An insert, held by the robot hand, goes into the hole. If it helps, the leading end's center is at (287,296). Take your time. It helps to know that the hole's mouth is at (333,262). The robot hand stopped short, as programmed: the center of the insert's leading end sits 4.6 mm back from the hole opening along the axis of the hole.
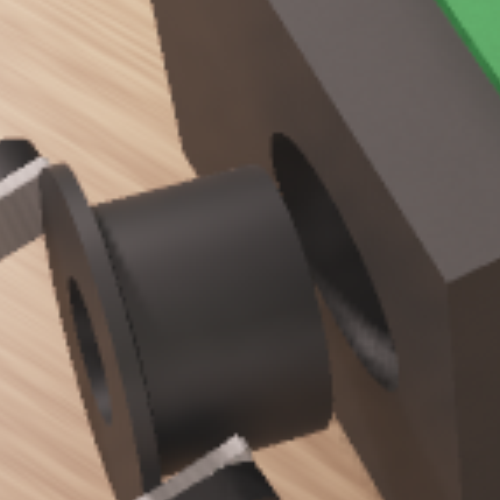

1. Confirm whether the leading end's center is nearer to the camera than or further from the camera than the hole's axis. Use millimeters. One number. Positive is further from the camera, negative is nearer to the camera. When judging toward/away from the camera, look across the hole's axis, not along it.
7.9

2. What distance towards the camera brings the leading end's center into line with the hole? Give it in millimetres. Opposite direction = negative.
7.9

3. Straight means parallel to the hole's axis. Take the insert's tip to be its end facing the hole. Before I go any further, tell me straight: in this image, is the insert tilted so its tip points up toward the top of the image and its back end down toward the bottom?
No

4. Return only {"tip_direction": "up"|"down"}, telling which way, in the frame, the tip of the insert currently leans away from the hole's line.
{"tip_direction": "down"}
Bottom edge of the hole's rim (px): (393,391)
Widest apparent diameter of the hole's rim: 284 px
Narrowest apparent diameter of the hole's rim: 52 px
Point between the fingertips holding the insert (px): (153,318)
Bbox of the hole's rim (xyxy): [270, 132, 399, 391]
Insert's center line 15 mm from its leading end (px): (150,334)
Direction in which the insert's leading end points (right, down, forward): [0.92, -0.23, 0.31]
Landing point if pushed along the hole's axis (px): (326,278)
